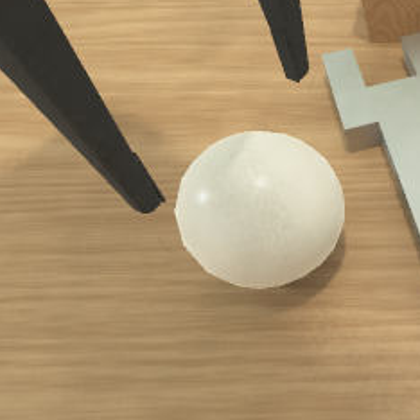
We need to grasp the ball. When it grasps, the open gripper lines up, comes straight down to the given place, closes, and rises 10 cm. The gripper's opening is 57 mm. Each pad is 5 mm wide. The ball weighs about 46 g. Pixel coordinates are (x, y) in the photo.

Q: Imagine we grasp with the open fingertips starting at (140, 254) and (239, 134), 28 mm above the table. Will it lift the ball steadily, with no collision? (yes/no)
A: no
